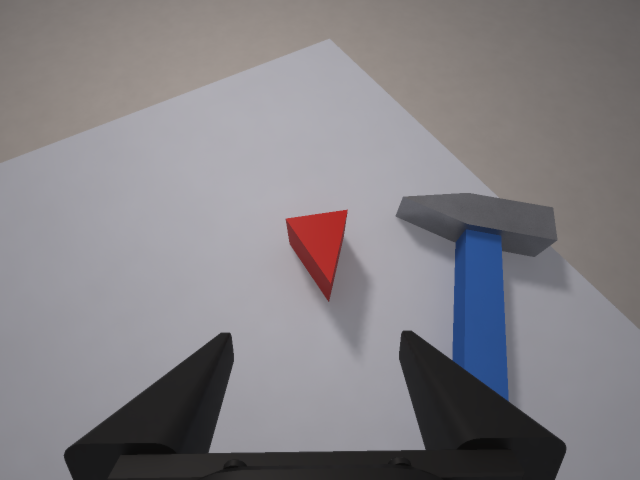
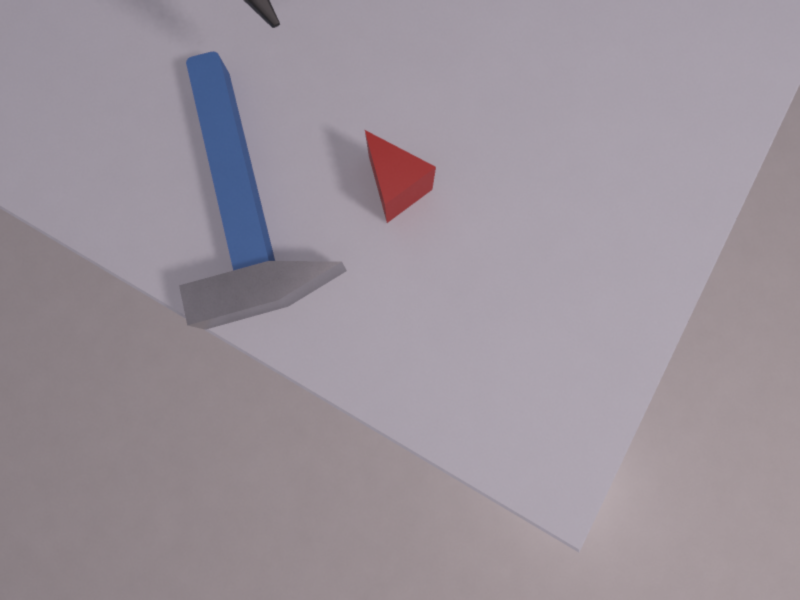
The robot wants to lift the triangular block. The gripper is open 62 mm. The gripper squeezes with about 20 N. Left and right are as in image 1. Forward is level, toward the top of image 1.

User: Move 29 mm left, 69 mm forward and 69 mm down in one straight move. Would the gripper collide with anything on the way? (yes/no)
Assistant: yes
